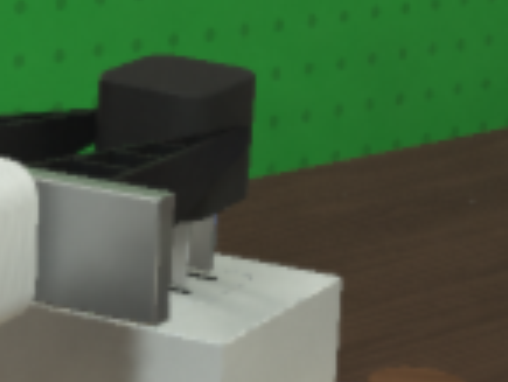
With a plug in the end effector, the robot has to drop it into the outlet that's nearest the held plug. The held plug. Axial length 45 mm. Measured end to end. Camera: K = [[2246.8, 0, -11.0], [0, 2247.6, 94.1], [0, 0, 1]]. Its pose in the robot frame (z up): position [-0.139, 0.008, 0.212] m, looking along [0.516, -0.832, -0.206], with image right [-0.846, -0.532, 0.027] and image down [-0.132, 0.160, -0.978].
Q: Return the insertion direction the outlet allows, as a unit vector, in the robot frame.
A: [0.00, 0.00, -1.00]
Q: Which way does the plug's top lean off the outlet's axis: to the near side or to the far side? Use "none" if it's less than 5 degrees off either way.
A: none
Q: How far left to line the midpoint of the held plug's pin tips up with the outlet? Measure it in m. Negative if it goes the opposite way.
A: -0.0005
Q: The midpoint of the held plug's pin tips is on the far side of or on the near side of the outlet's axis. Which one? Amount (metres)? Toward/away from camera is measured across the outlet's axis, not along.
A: Can't tell exactly from this view: somewhere between 0.0010 m to the near side and 0.0110 m to the far side. A closer look or another angle would help.
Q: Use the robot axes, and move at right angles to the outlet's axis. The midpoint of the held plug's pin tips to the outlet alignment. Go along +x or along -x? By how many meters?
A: -x, 0.0010 m
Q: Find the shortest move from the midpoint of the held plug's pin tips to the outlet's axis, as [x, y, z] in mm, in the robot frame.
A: [-1.0, 0.8, 0.0]
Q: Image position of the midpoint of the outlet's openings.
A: (166, 279)
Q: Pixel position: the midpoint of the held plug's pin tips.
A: (165, 271)
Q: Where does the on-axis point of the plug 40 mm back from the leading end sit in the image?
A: (177, 96)
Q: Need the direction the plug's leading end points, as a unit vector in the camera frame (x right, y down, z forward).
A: [-0.05, 0.97, 0.25]
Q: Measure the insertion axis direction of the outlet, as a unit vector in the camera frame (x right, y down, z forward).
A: [-0.03, 0.98, 0.21]
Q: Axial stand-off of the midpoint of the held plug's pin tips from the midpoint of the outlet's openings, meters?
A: 0.0015 m
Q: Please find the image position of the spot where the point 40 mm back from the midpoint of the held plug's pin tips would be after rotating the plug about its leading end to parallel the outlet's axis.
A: (172, 94)
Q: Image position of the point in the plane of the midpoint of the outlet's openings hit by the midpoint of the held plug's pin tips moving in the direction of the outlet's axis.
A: (164, 277)
